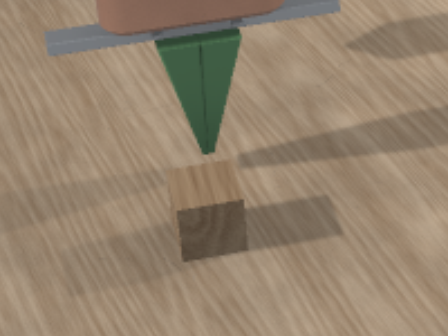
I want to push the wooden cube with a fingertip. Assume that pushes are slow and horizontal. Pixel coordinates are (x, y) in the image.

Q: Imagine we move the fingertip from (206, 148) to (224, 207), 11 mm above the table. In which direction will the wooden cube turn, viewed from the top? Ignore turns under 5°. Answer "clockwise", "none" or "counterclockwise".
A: clockwise
